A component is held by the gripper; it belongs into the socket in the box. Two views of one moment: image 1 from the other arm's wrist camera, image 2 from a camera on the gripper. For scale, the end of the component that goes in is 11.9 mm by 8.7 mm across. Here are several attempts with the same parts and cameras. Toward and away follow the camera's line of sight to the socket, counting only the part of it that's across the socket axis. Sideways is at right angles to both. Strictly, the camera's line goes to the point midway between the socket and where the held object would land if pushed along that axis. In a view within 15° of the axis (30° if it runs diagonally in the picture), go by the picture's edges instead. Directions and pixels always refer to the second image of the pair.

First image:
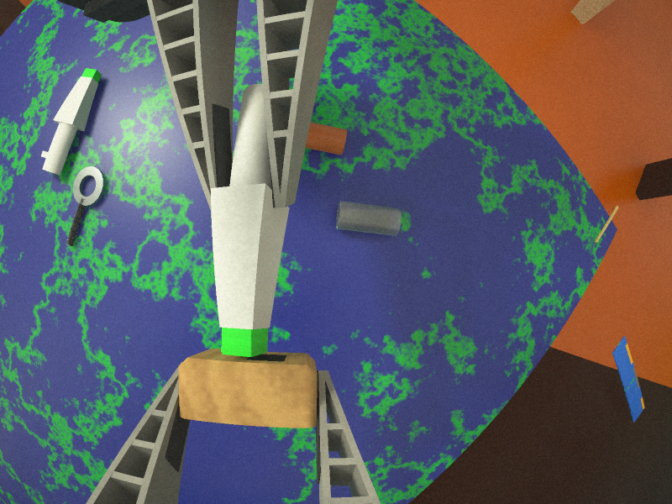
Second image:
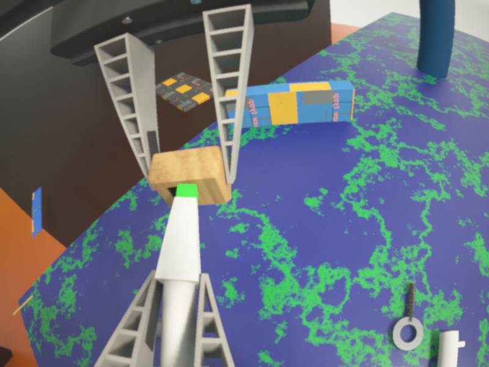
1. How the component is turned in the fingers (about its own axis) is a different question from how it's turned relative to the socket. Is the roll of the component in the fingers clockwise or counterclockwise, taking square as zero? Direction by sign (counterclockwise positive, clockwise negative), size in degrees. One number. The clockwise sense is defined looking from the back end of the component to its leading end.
0

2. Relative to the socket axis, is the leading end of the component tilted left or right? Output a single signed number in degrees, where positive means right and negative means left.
0

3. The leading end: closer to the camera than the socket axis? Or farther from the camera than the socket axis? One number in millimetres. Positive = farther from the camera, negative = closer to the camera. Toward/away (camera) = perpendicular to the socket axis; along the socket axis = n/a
-6.4
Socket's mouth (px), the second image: (181, 193)
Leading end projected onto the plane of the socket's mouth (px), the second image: (188, 188)

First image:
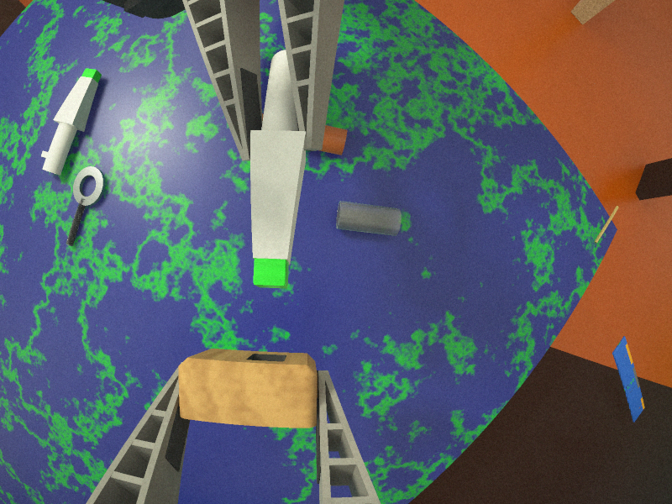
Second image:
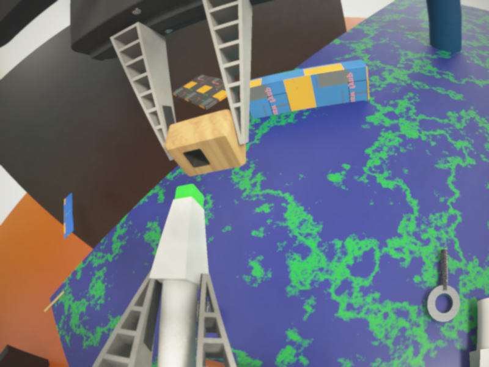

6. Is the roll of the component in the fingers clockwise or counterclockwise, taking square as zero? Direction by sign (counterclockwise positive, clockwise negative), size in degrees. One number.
22

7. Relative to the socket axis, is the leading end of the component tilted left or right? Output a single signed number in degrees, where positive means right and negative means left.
0

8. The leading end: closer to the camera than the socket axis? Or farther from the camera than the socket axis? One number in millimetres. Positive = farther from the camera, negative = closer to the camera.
0.0
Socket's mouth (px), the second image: (196, 158)
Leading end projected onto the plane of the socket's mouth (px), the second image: (195, 158)

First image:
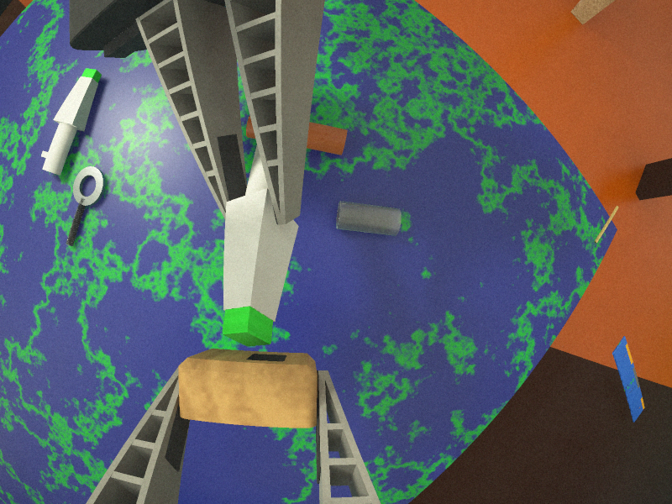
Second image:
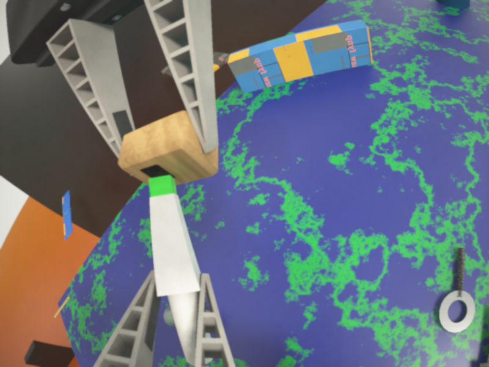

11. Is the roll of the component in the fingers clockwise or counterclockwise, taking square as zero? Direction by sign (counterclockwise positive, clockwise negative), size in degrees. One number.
-3

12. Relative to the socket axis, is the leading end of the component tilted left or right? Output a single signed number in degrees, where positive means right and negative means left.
-14

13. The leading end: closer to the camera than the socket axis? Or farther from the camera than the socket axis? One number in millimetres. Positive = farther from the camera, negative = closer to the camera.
-5.9
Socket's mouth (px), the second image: (157, 173)
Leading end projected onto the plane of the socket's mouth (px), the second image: (163, 167)

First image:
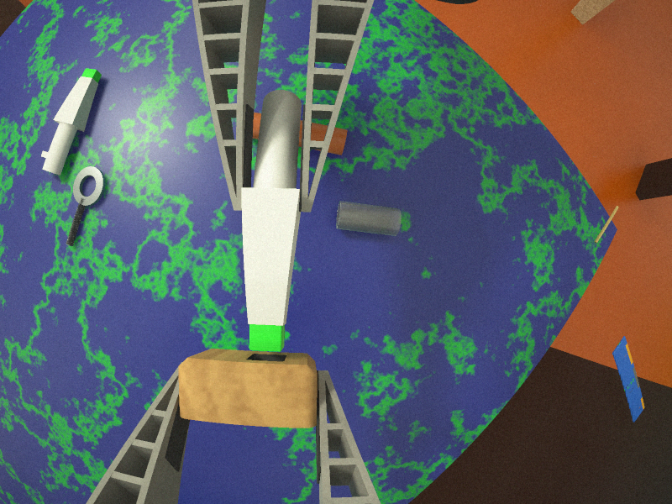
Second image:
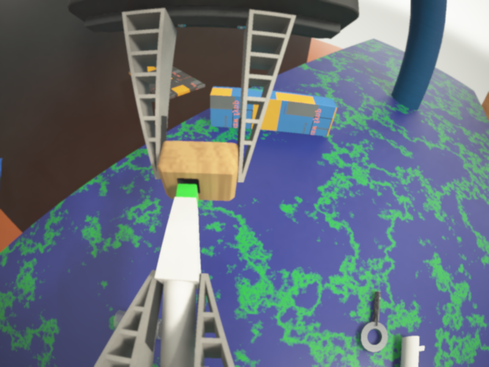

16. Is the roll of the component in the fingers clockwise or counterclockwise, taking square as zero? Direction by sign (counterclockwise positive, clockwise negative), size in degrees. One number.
0

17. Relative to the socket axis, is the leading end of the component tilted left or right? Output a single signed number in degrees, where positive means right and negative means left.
0

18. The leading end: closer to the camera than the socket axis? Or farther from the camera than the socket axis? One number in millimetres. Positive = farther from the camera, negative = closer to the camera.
0.0
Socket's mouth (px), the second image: (188, 186)
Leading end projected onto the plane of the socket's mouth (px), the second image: (188, 186)

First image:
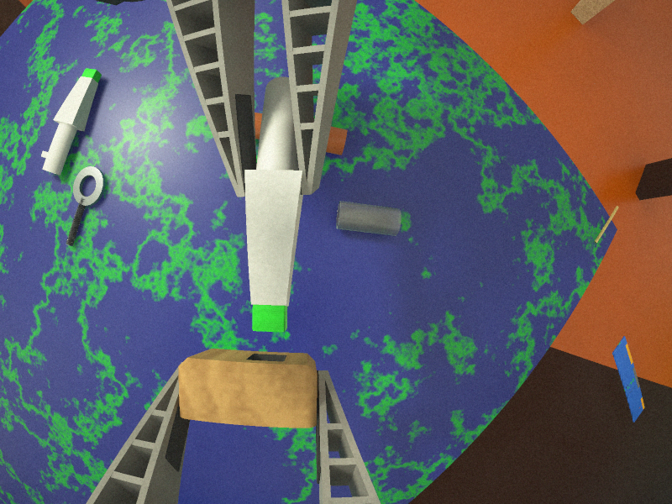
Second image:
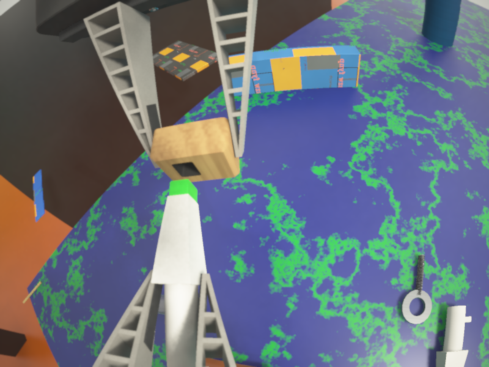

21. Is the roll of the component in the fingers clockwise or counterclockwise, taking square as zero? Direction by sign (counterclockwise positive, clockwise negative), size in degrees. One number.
15

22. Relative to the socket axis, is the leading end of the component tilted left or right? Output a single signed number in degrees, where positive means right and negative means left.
0
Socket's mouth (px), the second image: (186, 169)
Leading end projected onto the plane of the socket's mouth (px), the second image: (185, 170)
